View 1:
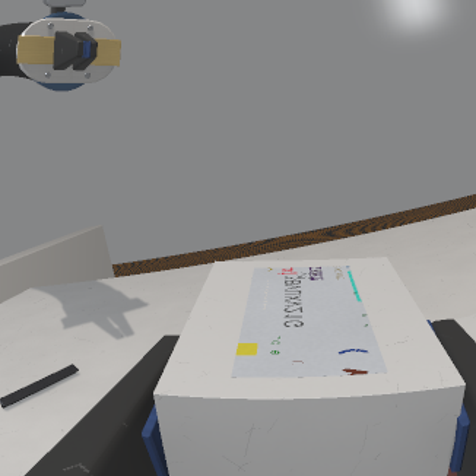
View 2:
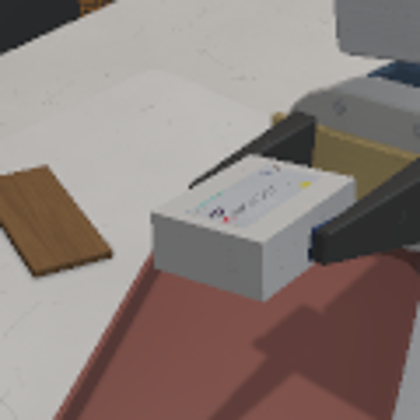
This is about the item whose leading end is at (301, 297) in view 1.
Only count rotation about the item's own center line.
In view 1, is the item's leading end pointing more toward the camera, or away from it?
Away
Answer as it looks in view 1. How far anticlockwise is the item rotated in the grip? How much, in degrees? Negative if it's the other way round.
-4
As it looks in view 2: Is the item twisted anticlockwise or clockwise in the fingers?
Anticlockwise
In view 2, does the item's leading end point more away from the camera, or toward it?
Toward
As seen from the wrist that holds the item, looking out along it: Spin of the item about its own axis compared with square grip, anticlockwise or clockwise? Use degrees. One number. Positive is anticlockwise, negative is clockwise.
-4
